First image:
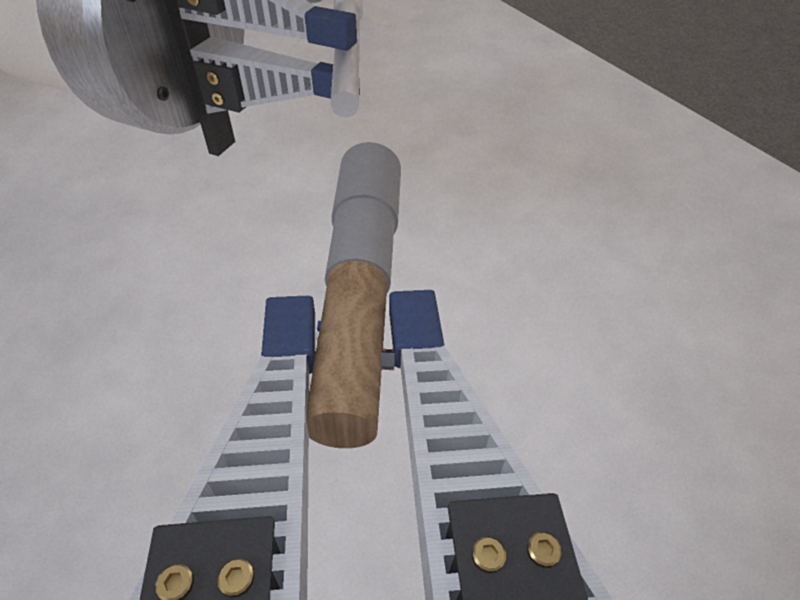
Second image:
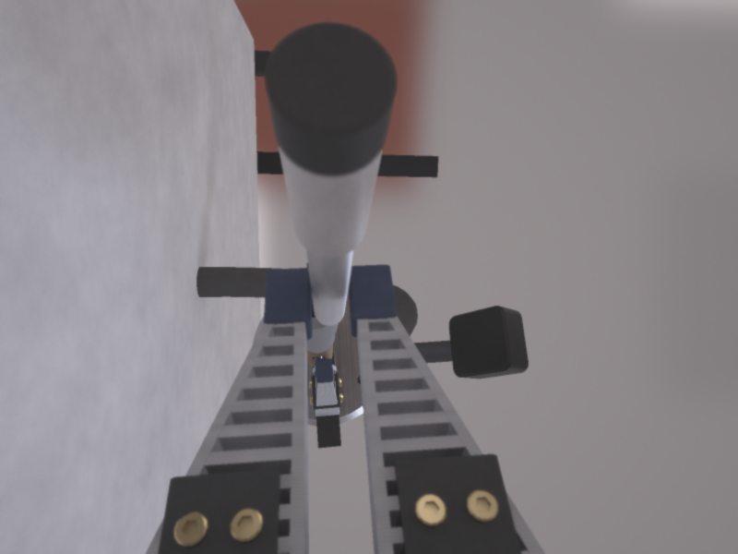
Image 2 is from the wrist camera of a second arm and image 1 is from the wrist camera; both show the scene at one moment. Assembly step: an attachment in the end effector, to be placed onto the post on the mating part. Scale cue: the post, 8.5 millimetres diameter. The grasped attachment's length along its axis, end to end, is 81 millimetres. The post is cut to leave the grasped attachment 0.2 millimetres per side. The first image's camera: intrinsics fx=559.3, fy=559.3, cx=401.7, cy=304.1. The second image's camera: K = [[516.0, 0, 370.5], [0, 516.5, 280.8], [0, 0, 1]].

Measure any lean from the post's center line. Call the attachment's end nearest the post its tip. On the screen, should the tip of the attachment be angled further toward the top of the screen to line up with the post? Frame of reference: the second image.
No

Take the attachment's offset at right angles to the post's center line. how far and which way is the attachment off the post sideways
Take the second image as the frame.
5 mm left

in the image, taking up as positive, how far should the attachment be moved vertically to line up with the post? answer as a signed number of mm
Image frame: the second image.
-7 mm

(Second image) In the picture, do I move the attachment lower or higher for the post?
Move it lower in the picture.

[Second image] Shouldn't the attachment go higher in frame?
No
